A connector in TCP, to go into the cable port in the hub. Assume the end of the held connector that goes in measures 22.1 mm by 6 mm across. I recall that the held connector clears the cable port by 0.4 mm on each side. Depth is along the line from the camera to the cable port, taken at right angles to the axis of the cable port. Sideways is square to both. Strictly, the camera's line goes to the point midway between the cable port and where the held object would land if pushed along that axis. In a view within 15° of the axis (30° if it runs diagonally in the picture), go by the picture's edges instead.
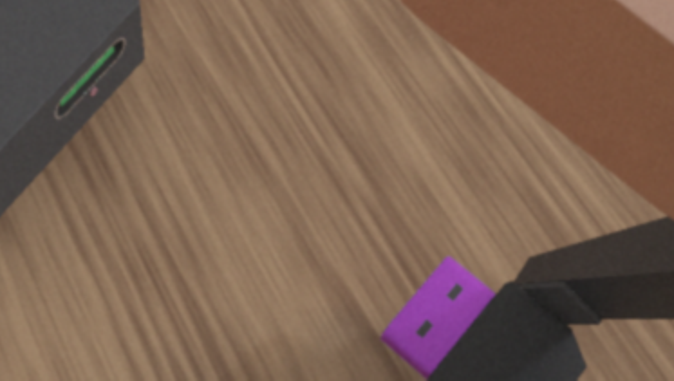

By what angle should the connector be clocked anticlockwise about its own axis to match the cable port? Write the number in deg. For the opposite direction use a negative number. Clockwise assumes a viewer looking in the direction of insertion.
0
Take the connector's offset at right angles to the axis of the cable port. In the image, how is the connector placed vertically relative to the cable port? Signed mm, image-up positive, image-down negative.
+1.4 mm
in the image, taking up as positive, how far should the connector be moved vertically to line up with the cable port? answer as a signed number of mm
-1.4 mm
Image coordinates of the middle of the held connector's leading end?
(414, 296)
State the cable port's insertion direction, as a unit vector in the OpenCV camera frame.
[-0.78, -0.49, 0.38]
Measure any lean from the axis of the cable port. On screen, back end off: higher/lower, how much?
Lower, 5°
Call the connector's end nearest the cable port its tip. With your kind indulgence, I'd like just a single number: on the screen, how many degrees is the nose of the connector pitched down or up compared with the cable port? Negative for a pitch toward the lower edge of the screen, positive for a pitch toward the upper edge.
+5°
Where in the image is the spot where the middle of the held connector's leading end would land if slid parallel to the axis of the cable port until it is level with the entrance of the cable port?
(94, 72)
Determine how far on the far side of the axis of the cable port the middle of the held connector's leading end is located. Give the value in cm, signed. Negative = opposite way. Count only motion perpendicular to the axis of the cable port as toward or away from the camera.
0.03
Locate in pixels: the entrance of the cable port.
(90, 77)
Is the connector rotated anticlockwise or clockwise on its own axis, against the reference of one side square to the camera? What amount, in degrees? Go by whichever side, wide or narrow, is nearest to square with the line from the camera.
clockwise, 21°
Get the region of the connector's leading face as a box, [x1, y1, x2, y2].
[379, 255, 448, 338]
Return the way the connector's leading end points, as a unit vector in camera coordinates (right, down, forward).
[-0.72, -0.56, 0.41]
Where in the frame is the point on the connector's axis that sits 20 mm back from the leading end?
(500, 368)
